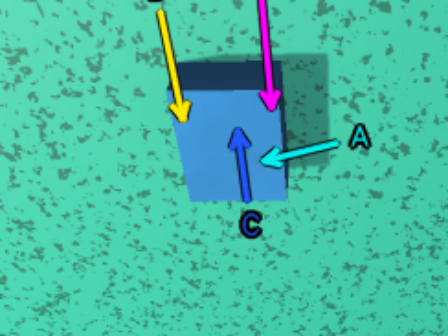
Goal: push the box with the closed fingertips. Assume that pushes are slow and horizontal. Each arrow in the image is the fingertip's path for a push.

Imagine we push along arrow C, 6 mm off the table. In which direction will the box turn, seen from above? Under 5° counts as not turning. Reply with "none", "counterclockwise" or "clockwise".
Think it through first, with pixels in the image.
The push goes from [247, 200] to [237, 131].
In the image, it goes mostly up.
The center of mass is at [234, 133]. Projected to the push's height, it's at [236, 124].
The push's line passes through the center of mass.
Pushing up, through the center of mass, slides it with almost no turn.
Answer: none
